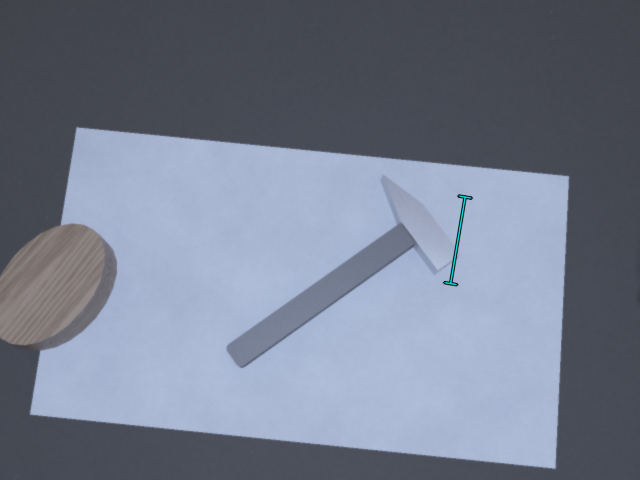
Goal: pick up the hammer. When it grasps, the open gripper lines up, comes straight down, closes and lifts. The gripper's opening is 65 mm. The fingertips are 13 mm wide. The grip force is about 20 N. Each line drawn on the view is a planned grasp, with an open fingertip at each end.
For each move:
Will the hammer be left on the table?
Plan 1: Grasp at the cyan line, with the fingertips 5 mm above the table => Yes.
